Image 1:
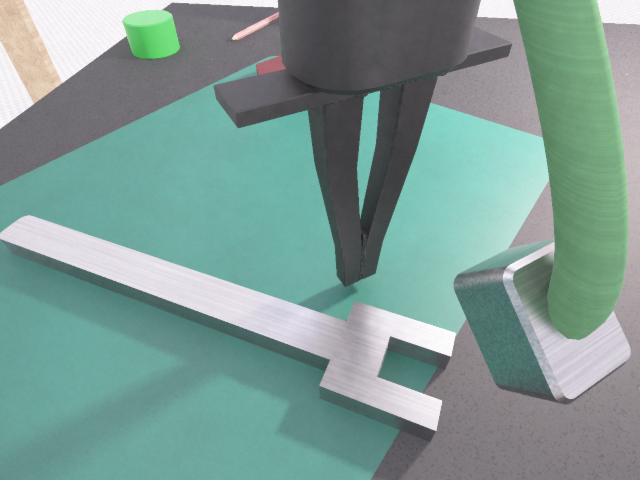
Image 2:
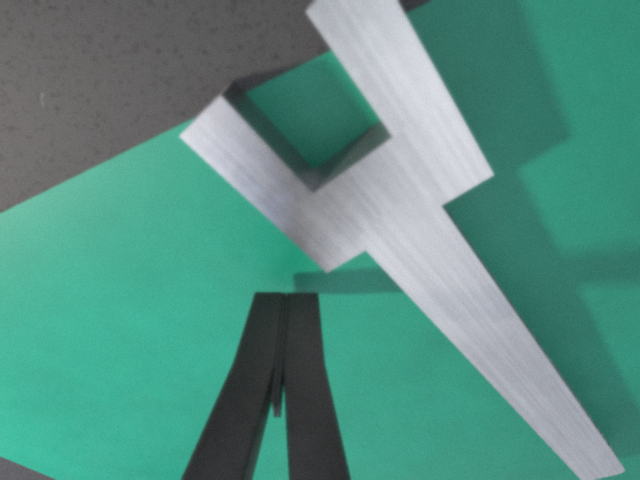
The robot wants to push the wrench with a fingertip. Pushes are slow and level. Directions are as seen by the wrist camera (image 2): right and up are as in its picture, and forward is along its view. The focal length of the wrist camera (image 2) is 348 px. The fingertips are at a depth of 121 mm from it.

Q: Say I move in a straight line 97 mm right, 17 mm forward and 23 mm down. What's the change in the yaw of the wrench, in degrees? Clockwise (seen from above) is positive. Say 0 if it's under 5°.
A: 0
